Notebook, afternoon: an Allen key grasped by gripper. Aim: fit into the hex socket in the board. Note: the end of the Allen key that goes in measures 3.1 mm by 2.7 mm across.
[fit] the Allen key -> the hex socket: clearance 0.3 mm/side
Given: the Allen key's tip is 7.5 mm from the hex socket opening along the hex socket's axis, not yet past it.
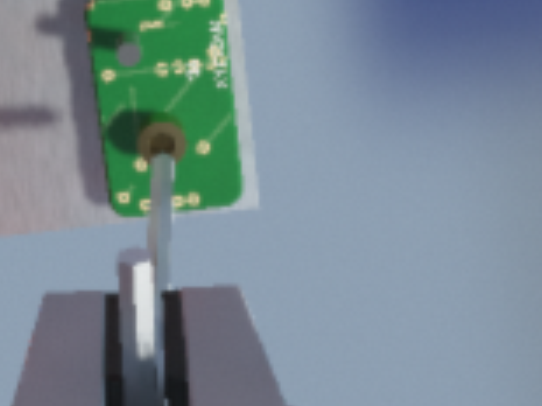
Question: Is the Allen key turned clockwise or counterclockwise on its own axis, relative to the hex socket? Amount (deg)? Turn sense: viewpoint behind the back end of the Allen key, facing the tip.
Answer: Can't tell exactly from this view: somewhere between 16° clockwise and 20° counterclockwise. I'd look again from closer, or from another side.

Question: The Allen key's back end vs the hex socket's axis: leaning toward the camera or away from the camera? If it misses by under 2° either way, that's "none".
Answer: away

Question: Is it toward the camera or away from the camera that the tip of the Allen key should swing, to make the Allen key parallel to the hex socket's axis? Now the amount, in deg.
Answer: away, 8°

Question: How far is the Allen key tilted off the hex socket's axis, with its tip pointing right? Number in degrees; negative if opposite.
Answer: 3

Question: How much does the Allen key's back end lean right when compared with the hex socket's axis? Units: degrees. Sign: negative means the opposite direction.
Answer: -3

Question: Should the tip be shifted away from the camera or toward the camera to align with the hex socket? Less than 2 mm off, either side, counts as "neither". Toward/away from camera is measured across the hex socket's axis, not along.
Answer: neither
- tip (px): [163, 163]
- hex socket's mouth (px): [162, 145]
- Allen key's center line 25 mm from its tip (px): [158, 260]
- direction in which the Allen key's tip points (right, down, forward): [0.06, -0.38, 0.92]
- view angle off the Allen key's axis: 26°
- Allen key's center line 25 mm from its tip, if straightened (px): [168, 231]
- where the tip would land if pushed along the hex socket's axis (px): [162, 145]
